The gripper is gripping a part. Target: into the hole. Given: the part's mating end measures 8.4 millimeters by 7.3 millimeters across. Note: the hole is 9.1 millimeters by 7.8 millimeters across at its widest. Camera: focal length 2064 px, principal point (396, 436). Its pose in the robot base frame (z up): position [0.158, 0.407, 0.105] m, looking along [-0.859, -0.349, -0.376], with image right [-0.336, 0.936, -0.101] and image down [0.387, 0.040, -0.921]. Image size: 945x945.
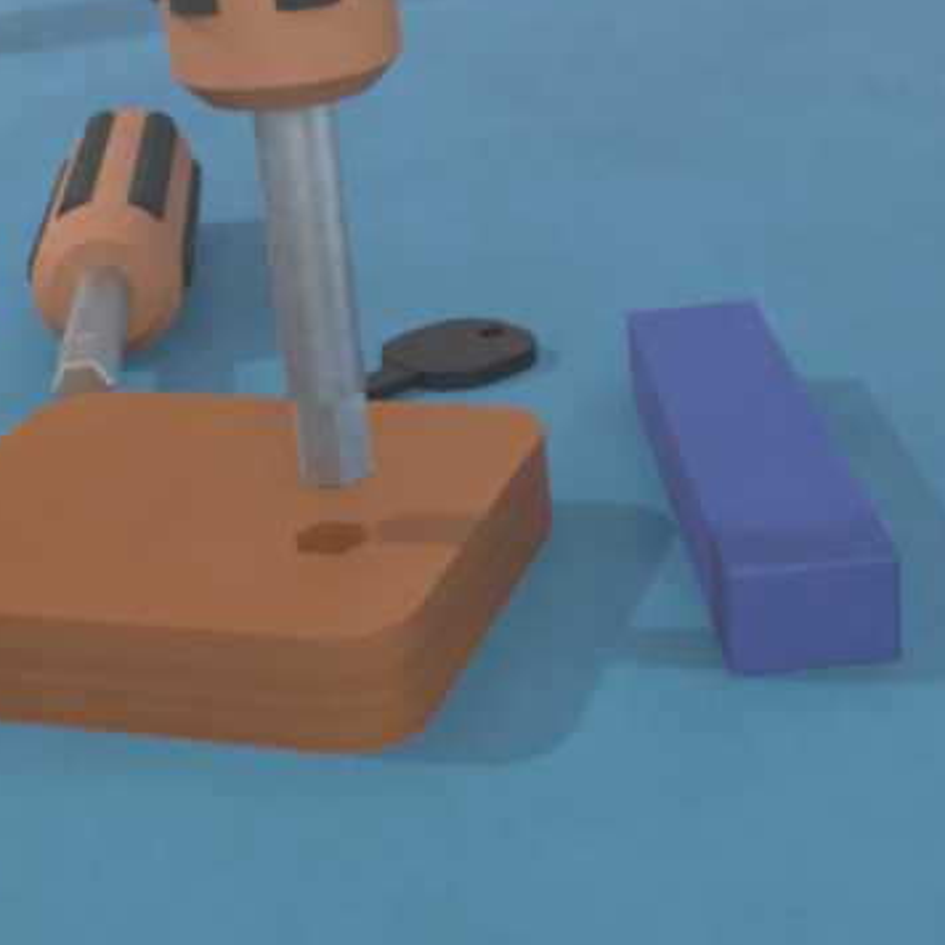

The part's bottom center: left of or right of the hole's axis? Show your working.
Bottom at (337, 476), hole at (331, 537)
Gap along the axis ≈ 6.1 mm
Pushed straight in, it lands at (343, 527)
Its miss has a component of 13.1 px right
Scale that way ≈ 9.3 px/mm
Offset = 13.1 / 9.3 = 1.4 mm
So: Right

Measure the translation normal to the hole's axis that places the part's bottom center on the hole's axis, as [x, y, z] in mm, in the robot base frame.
[2.7, -0.3, 0.0]

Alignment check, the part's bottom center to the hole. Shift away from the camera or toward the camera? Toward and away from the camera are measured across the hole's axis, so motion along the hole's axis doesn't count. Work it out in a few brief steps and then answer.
Bottom at (337, 476), hole at (331, 537)
Gap along the axis ≈ 6.1 mm
Pushed straight in, it lands at (343, 527)
Its miss has a component of 8.9 px away from the camera
Scale that way ≈ 3.86 px/mm
Offset = 8.9 / 3.86 = 2.3 mm
So: Toward

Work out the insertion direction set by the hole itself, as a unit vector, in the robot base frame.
[0.00, 0.00, -1.00]

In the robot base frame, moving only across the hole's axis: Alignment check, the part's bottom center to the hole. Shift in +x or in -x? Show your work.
Move right ≈ -1.4 mm, along [-0.41, 0.91, 0.00]
Move away from the camera ≈ -2.3 mm, along [-0.91, -0.41, 0.00]
x: -1.4 × -0.41 + -2.3 × -0.91 = 2.7 mm
So: +x
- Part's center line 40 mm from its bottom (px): (292, 109)
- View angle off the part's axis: 67 degrees
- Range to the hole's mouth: 22.1 cm
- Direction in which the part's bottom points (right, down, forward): [0.10, 0.92, 0.38]
